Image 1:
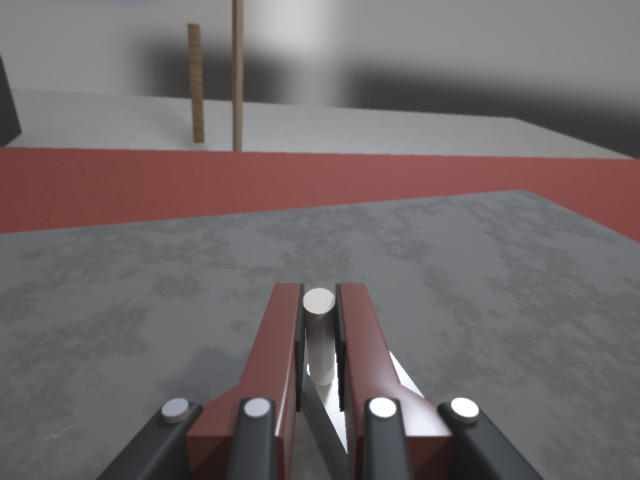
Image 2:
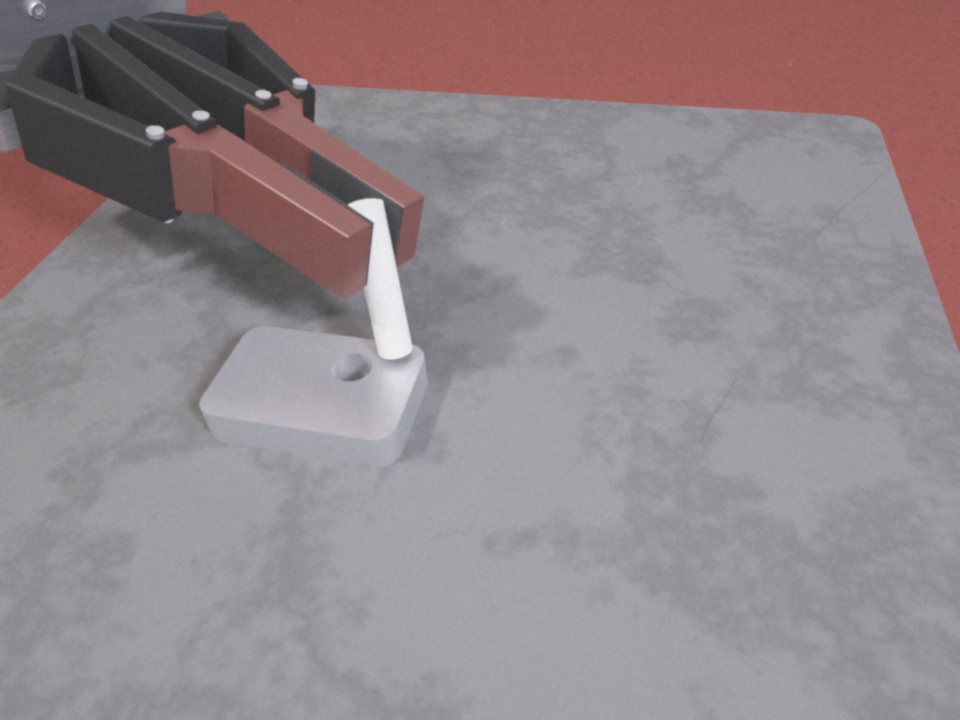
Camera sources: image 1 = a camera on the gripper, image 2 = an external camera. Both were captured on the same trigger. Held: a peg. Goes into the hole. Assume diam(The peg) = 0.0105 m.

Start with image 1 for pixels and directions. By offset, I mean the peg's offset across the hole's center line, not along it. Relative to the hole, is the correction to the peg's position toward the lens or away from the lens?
Toward the lens

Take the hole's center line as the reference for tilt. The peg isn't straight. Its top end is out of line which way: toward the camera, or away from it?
toward

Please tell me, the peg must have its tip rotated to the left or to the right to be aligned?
To the left.

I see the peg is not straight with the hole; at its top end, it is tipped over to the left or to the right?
It is tipped to the left.

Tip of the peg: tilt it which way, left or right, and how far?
5° to the left

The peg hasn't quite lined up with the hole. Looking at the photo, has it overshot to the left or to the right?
It has overshot to the left.
